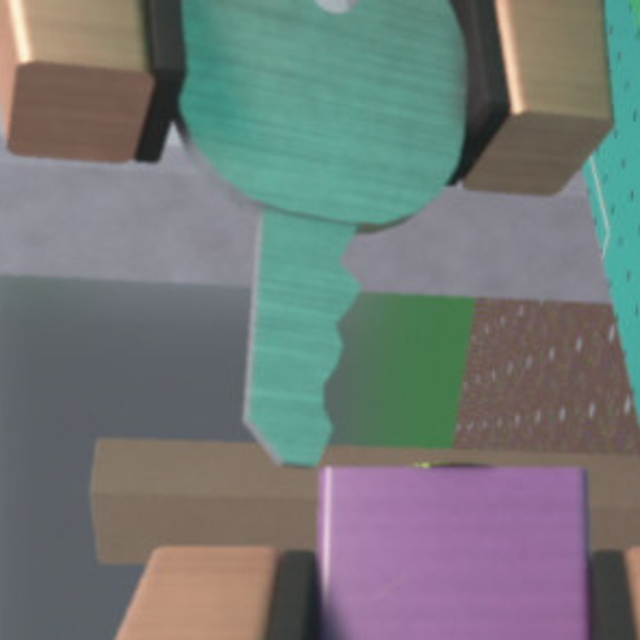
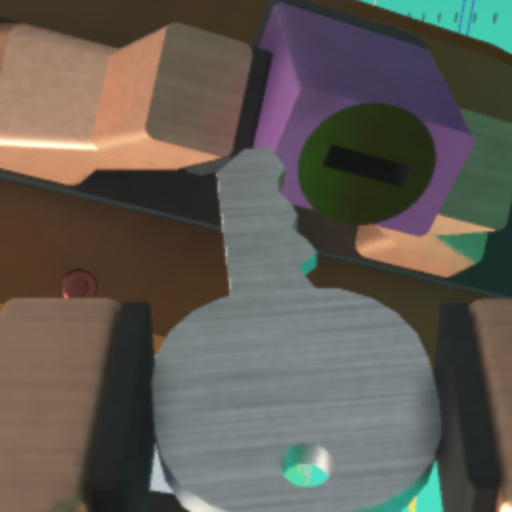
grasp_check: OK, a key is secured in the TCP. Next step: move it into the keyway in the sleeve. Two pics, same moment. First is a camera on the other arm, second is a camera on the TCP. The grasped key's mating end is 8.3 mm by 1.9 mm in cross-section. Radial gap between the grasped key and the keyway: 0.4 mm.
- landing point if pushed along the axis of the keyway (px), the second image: (255, 144)
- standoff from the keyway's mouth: 0.22 cm
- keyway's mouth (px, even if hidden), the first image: (453, 497)
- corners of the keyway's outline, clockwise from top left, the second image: (331, 143), (412, 166), (401, 187), (321, 165)
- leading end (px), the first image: (297, 466)
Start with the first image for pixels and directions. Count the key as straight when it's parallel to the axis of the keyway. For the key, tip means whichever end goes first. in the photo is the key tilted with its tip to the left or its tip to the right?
left
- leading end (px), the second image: (257, 155)
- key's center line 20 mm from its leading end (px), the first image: (314, 208)
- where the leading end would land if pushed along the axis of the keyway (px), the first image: (296, 493)
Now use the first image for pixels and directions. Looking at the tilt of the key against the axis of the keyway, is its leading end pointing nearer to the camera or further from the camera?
further
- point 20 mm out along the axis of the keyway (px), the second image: (409, 281)
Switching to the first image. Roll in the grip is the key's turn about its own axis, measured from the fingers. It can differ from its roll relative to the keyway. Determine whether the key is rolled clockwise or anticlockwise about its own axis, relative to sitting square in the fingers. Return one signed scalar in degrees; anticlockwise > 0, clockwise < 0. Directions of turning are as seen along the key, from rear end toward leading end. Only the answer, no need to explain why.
-1.1
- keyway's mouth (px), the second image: (367, 165)
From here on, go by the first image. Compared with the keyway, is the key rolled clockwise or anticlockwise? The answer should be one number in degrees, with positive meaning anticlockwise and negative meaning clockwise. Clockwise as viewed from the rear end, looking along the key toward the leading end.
21.4
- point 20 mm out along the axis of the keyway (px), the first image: (453, 260)
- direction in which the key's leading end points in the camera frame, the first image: [-0.06, 0.99, -0.09]
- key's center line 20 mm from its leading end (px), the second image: (281, 310)
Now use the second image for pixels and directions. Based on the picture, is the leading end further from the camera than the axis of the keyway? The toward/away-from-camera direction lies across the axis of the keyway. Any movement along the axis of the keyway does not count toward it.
no
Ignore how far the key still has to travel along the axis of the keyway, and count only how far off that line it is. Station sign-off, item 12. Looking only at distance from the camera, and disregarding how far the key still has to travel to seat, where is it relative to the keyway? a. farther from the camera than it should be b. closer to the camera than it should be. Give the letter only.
b
